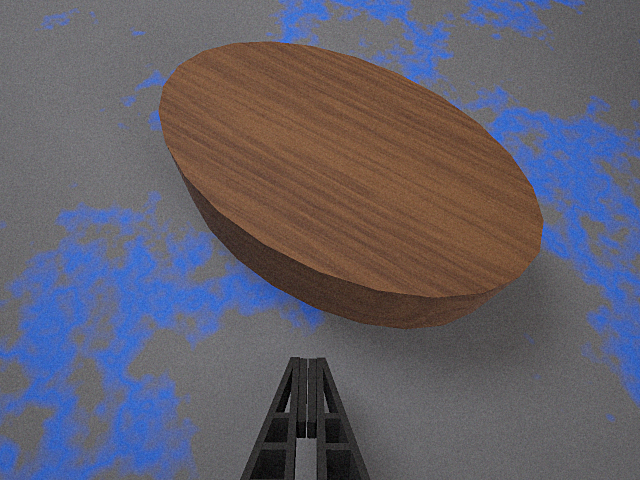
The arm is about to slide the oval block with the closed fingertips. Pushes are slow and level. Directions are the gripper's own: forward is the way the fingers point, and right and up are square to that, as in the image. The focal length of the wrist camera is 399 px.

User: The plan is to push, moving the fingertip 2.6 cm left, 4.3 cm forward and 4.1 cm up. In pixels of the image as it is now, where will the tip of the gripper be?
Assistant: (233, 177)

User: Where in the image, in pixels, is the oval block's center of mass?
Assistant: (335, 179)

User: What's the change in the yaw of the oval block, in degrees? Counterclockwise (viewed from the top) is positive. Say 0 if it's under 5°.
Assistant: -22

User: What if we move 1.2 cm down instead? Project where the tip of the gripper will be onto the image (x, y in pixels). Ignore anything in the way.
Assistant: (307, 401)

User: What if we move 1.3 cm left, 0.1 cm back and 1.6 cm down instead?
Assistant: (257, 415)

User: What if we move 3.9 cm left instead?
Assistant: (158, 364)

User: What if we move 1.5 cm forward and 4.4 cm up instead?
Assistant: (311, 190)
